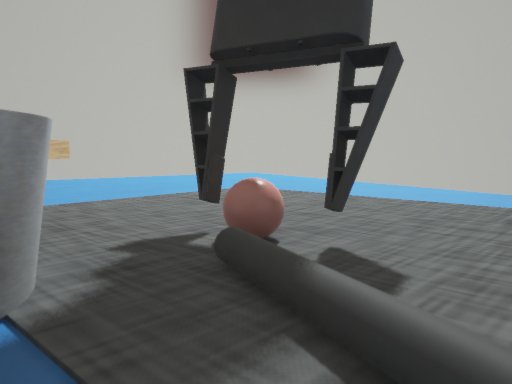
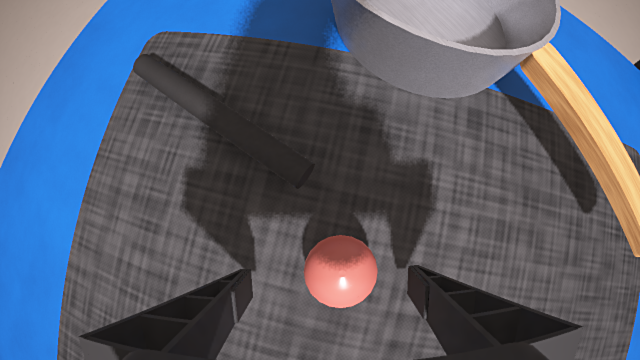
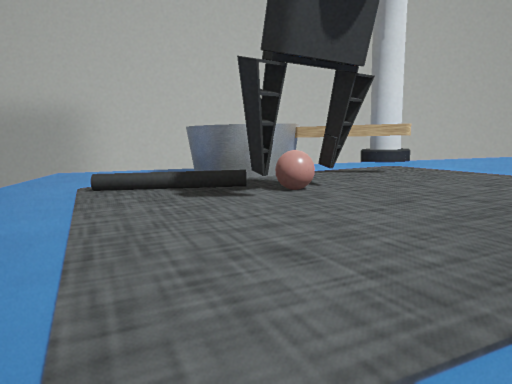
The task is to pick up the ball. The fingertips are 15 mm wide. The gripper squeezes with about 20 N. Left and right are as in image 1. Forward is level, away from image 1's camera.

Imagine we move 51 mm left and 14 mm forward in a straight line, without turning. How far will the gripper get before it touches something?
About 28 mm
